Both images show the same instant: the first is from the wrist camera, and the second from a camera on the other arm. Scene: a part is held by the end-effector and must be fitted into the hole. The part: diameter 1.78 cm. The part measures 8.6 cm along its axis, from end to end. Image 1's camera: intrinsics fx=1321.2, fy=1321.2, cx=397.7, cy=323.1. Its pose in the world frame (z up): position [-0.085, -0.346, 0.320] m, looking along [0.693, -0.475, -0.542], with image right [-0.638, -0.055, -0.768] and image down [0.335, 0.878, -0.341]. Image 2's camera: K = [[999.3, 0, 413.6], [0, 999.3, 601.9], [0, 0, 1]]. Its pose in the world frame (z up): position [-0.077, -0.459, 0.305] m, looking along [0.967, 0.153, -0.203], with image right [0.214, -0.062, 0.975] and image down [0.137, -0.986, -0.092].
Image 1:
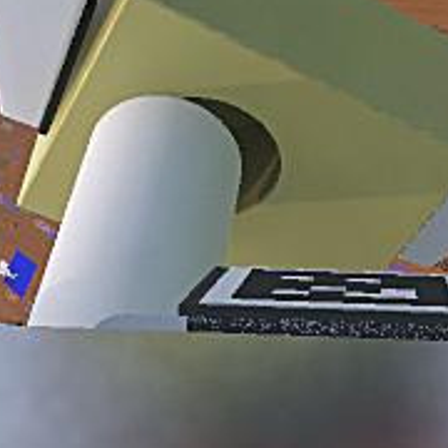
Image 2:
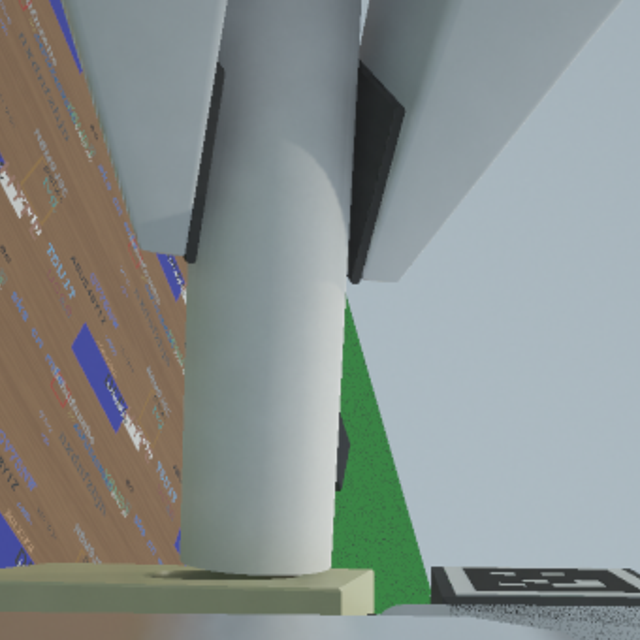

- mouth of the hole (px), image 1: (203, 160)
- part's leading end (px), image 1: (165, 161)
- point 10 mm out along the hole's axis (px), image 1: (193, 217)
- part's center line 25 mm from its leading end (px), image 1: (130, 297)
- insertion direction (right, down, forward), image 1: [0.01, -0.73, 0.68]
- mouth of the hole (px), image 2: (220, 574)
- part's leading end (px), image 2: (256, 562)
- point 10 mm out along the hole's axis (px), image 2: (220, 489)
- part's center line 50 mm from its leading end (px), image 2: (274, 113)
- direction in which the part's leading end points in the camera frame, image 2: [-0.07, 0.98, 0.19]
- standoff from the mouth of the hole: 1.5 mm
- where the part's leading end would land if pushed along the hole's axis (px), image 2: (256, 575)
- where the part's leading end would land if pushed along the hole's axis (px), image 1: (167, 153)
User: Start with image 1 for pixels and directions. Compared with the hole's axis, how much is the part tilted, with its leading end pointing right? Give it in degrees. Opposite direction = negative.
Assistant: 1
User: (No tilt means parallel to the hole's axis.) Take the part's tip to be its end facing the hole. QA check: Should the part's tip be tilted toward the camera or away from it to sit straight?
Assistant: The tip should be tilted 6° toward the camera.
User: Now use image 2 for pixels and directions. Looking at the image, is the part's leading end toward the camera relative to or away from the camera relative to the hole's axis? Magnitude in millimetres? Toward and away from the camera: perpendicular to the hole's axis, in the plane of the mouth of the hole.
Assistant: away, 0.3 mm
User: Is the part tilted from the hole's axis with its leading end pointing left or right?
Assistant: left
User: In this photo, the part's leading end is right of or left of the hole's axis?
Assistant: right
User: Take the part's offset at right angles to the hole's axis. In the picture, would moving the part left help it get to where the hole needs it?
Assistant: Yes
